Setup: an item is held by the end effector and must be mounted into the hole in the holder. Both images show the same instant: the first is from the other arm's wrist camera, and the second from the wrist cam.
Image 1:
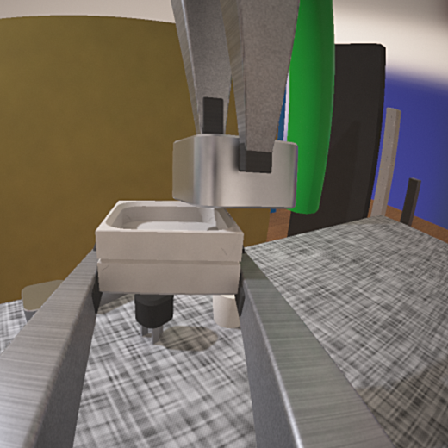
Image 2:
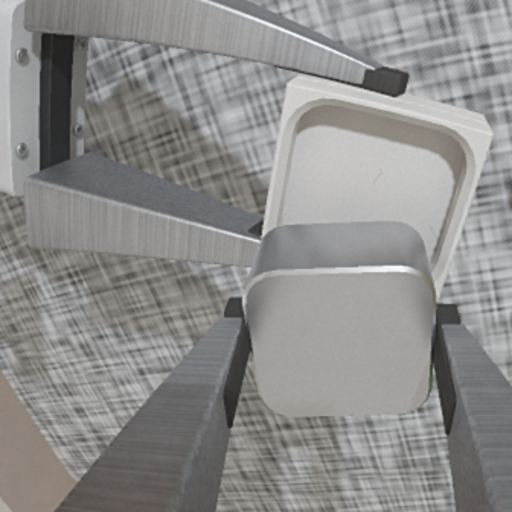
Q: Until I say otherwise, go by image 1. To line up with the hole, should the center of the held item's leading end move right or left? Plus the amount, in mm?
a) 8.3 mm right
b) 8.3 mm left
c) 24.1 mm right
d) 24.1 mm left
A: d
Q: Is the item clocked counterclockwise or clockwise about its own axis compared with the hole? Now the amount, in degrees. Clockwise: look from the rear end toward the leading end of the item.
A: Counterclockwise, 14°
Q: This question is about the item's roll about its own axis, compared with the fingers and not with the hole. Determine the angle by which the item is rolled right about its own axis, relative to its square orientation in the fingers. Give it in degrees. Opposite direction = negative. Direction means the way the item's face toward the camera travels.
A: 4
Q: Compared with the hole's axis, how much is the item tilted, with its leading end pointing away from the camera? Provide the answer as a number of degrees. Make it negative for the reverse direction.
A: -6
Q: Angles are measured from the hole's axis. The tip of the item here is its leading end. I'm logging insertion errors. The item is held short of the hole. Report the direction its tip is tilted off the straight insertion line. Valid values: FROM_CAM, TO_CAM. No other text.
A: TO_CAM
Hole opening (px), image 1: [169, 213]
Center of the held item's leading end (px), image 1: [231, 202]
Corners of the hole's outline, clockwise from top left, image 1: [123, 201], [215, 203], [232, 229], [106, 227]
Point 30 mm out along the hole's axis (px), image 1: [170, 136]
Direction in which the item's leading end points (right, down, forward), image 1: [-0.01, 0.96, 0.27]
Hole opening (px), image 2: [367, 201]
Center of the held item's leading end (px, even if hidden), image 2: [343, 294]
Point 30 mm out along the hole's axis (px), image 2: [355, 255]
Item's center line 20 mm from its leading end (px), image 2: [342, 340]
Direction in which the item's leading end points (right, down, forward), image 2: [0.01, -0.57, 0.82]
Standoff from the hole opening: 5.2 mm
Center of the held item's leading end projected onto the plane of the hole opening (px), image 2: [345, 284]
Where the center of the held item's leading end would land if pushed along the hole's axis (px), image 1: [230, 214]
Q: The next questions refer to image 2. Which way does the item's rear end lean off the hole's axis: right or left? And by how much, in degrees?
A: Right, 6°
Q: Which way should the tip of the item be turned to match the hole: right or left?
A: Right
